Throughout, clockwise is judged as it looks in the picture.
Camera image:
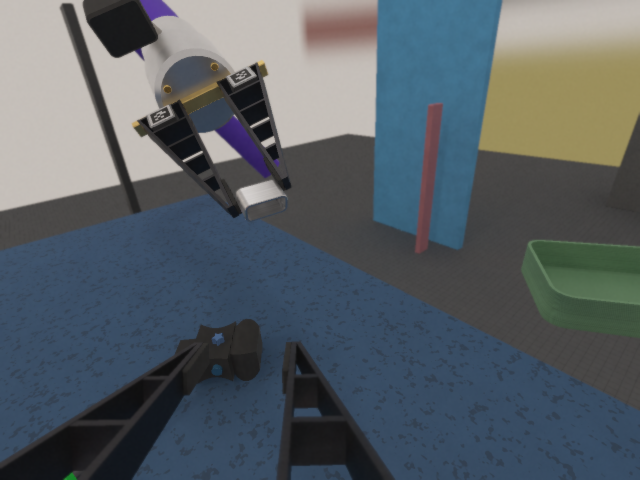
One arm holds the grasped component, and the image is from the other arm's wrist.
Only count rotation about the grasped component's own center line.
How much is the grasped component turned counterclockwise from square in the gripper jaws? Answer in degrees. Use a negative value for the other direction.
-16.0
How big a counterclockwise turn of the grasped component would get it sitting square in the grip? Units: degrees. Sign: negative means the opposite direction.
+16.0
